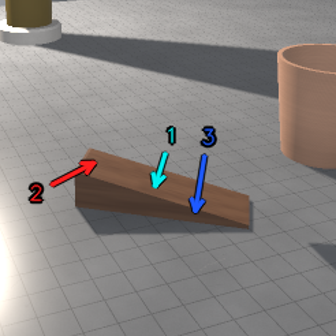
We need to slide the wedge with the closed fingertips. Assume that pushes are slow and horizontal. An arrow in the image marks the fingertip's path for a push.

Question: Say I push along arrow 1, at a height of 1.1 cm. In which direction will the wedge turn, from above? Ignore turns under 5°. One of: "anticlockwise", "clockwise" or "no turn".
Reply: clockwise
